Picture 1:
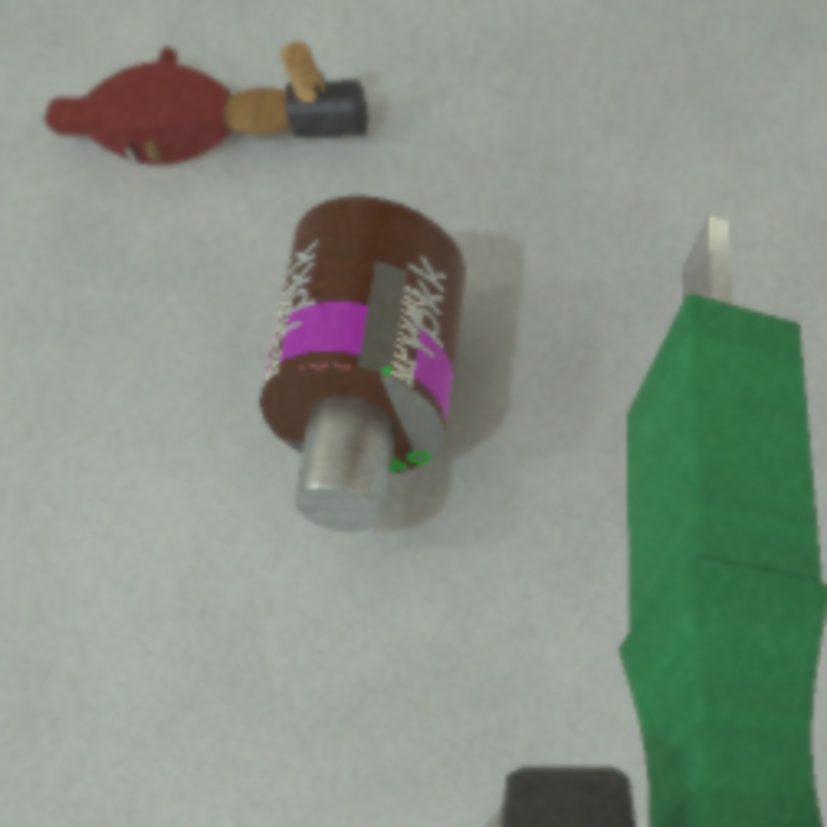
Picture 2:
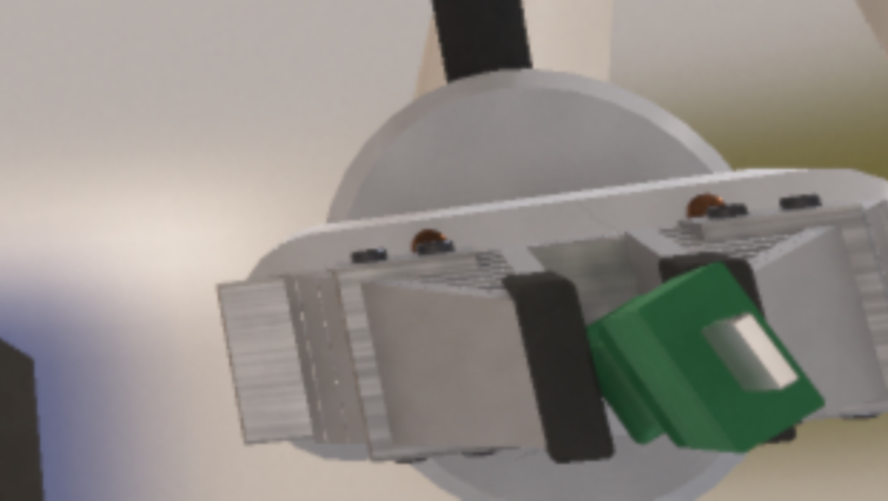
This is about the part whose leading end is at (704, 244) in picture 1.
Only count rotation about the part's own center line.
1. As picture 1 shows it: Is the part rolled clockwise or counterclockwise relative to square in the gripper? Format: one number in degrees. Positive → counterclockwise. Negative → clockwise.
-23
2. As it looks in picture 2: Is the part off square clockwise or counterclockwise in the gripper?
counterclockwise
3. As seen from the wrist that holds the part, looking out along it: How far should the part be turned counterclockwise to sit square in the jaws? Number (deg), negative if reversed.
23
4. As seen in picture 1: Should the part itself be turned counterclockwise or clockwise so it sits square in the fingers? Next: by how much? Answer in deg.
23° counterclockwise
